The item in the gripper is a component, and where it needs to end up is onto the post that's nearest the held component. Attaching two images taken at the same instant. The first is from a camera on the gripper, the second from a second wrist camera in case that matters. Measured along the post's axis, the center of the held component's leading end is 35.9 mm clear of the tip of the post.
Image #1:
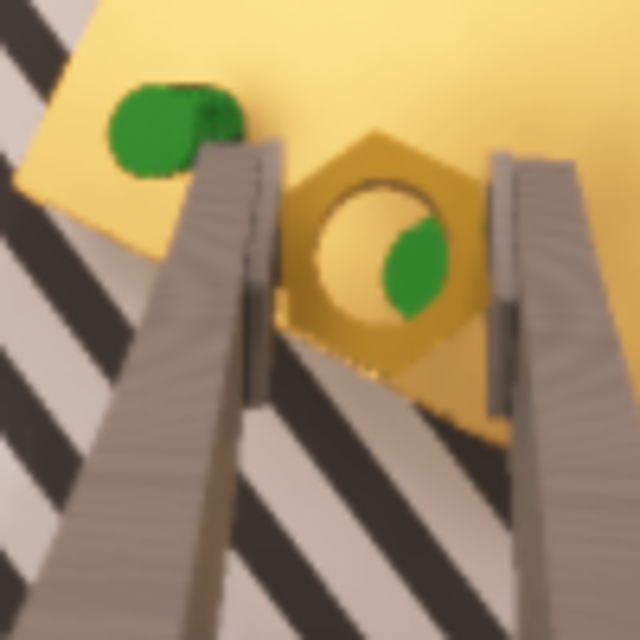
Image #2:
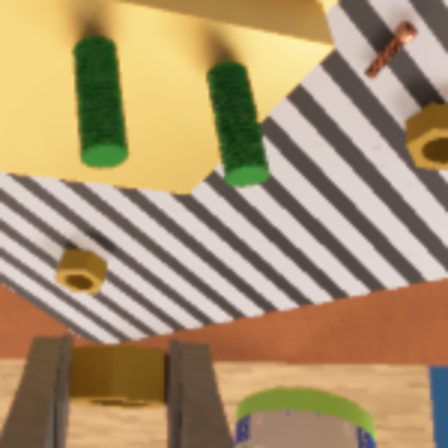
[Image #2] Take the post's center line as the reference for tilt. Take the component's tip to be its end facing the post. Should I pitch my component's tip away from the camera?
Yes.
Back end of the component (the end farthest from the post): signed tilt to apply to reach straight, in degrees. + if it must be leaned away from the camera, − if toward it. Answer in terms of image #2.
-9.0°
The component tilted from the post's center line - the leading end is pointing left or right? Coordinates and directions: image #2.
right
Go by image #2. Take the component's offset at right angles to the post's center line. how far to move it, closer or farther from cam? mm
closer, 4.7 mm
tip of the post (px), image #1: (428, 275)
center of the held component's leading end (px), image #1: (383, 258)
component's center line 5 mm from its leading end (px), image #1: (383, 253)
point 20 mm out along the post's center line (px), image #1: (404, 298)
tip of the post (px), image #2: (104, 158)
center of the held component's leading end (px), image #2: (120, 351)
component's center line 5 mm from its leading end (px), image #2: (119, 381)
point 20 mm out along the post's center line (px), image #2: (113, 254)
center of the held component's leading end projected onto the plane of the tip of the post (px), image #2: (104, 169)
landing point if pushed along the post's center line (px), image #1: (430, 225)
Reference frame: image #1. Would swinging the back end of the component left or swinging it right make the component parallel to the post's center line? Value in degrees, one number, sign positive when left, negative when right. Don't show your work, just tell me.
7.8
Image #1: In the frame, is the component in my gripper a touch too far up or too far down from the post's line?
up
